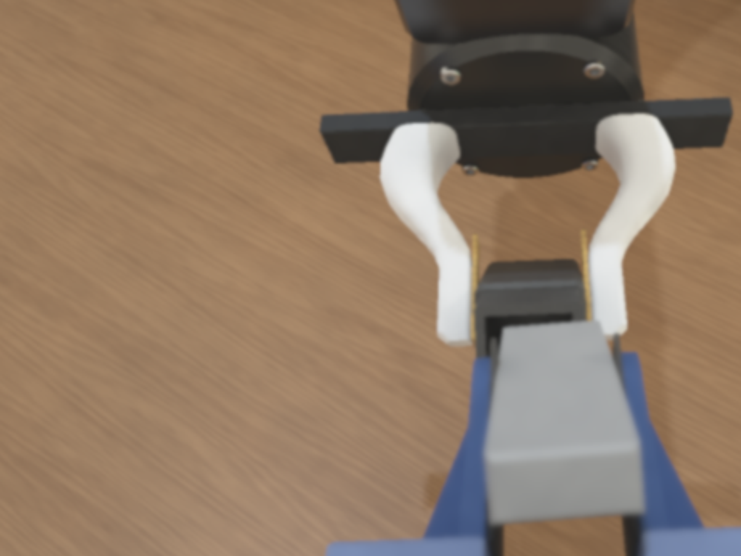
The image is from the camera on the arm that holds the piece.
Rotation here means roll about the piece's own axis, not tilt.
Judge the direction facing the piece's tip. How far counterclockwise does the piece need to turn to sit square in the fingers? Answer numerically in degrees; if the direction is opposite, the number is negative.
2.0
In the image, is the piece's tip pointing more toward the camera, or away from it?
away
